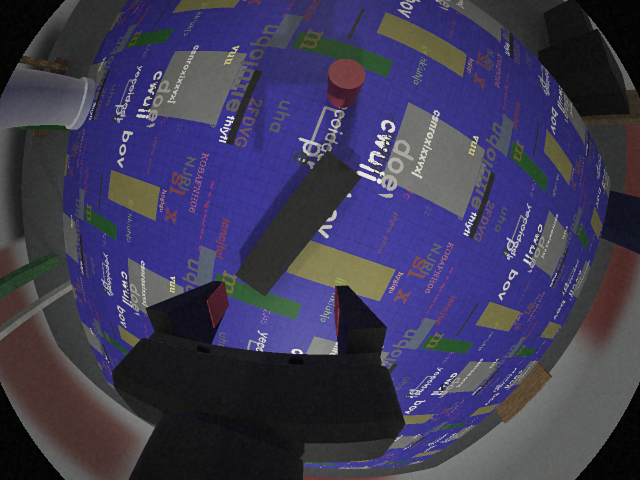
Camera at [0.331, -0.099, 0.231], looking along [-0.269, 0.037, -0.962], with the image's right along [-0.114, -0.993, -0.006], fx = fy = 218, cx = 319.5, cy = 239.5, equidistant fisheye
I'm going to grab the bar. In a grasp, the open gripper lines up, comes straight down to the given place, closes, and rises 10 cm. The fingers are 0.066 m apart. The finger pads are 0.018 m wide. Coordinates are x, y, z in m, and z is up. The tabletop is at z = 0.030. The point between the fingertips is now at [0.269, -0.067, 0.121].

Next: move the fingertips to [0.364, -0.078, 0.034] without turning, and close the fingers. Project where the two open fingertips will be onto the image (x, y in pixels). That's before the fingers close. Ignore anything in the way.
[258, 149] and [331, 147]

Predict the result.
A finger hits the bar on the way in.
